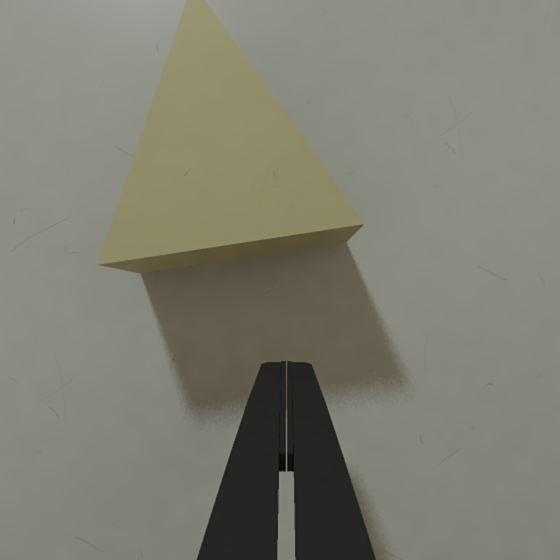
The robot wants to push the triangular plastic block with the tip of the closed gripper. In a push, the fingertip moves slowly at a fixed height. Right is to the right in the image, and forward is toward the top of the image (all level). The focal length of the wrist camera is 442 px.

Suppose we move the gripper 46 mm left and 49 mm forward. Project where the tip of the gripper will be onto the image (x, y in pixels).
[128, 199]

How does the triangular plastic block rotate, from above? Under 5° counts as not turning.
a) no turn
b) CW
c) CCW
b
